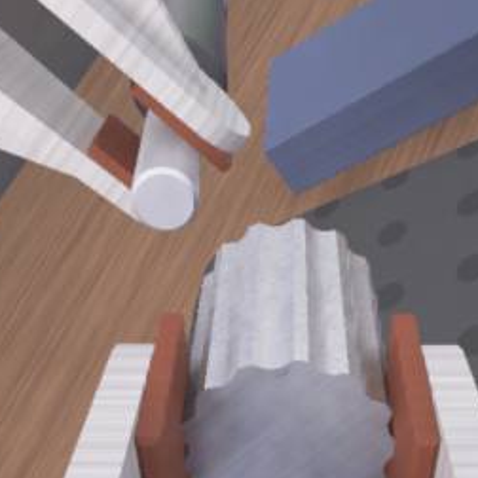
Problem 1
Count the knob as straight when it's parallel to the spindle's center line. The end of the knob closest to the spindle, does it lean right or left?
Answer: It leans right.
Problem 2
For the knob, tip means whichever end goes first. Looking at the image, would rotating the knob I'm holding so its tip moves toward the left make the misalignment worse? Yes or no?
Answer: No
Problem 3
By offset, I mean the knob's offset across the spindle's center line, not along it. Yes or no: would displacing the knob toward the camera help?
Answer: No
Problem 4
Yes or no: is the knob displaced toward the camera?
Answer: Yes
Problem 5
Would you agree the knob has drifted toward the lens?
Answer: Yes
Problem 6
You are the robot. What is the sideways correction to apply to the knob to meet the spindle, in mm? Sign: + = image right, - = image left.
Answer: -14.1 mm
